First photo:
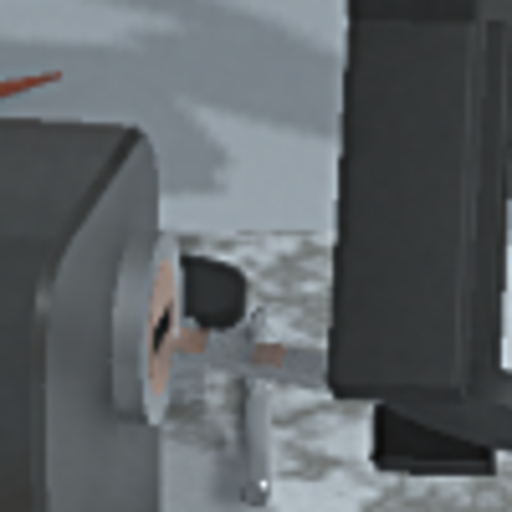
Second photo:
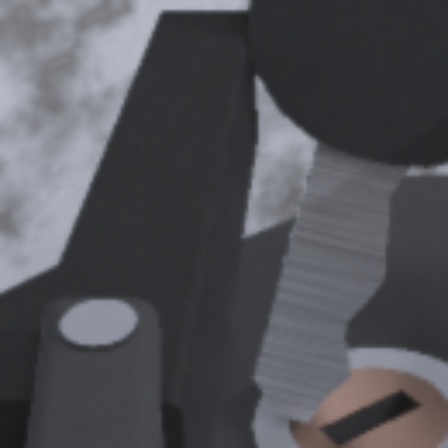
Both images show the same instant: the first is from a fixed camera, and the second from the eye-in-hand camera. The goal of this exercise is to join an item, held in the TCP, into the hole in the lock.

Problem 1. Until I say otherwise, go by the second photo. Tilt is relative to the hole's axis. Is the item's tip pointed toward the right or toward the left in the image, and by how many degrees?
Toward the left, 17°
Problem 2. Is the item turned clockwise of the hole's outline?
Yes.
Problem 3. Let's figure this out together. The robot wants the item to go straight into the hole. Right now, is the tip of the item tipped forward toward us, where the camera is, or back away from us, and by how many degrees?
Forward toward us, 11 degrees.
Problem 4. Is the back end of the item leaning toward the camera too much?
No
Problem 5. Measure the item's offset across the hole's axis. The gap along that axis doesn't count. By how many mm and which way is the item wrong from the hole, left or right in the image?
6.8 mm left
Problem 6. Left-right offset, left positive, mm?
6.8 mm
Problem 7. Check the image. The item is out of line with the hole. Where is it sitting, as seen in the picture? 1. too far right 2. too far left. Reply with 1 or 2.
2
